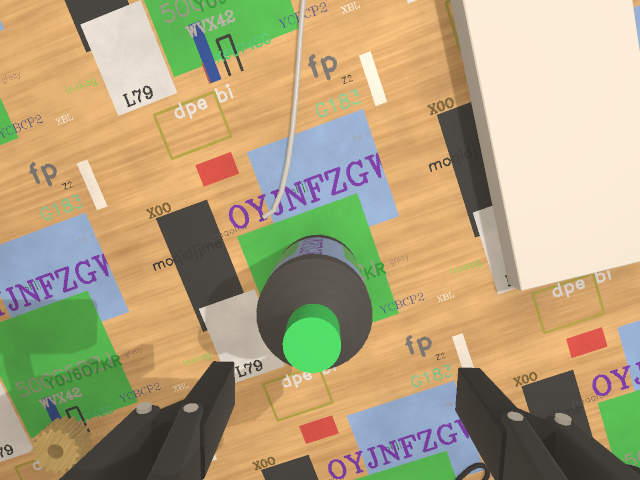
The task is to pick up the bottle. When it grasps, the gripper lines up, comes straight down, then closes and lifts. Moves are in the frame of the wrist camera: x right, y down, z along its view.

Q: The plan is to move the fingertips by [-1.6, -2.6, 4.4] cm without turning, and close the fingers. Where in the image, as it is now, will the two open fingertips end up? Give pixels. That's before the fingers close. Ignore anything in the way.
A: [220, 305] and [397, 310]

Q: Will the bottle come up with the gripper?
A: Yes.

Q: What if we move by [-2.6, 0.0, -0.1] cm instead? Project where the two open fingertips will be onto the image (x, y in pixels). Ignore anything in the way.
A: [173, 384] and [395, 390]

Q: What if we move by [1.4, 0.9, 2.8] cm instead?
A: [275, 382] and [466, 387]

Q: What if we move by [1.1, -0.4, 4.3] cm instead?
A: [271, 347] and [449, 351]

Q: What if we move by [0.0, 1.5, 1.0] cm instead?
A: [239, 409] and [448, 414]

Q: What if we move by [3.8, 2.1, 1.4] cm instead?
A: [324, 418] and [529, 423]

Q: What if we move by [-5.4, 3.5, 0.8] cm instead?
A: [117, 457] and [328, 463]

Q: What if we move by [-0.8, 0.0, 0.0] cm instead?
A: [216, 383] and [438, 389]
